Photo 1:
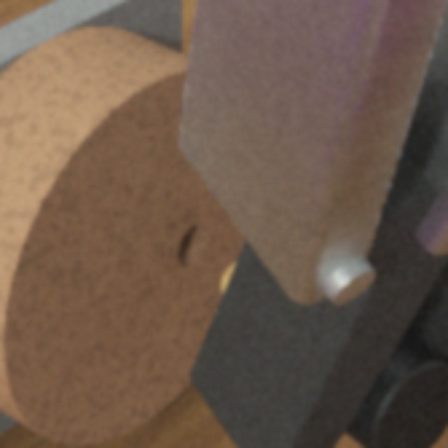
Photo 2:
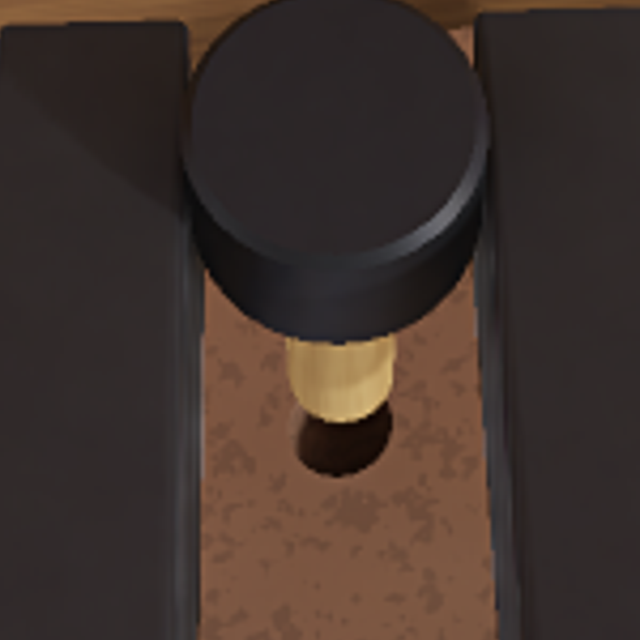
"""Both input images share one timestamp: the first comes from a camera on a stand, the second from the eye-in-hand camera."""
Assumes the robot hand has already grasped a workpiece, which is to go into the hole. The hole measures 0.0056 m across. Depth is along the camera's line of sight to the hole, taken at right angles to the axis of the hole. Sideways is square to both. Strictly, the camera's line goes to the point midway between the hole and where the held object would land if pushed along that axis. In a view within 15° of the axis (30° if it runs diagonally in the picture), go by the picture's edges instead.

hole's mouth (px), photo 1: (192, 245)
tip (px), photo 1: (238, 279)
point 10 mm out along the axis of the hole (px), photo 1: (256, 277)
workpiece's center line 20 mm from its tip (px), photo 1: (348, 362)
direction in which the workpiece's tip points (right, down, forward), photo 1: [-0.60, -0.38, 0.70]
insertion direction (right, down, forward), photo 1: [-0.75, -0.32, 0.58]
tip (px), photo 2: (341, 371)
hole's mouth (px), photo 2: (340, 425)
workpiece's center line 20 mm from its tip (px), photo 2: (336, 224)
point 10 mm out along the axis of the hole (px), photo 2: (296, 364)
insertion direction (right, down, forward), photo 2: [0.22, 0.41, 0.89]
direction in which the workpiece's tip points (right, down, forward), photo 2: [0.02, 0.42, 0.91]
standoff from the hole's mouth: 9 mm
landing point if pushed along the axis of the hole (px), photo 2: (377, 425)
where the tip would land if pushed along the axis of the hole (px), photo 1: (182, 250)

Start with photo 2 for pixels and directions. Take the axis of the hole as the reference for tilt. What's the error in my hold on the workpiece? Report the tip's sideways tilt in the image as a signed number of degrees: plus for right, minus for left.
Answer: -12°

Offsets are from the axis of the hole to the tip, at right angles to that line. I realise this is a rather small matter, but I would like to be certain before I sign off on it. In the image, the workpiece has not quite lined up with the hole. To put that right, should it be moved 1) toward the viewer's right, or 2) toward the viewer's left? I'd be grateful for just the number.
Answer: 2

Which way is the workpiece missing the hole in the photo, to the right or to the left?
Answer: It's missing it to the right.

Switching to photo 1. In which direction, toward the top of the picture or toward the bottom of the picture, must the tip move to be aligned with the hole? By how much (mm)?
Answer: up, 1 mm

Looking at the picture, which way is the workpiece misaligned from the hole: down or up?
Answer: Down

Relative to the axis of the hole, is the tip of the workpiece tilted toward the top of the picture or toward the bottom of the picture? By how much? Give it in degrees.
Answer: up, 8°

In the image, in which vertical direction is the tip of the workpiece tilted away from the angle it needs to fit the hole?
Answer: Up
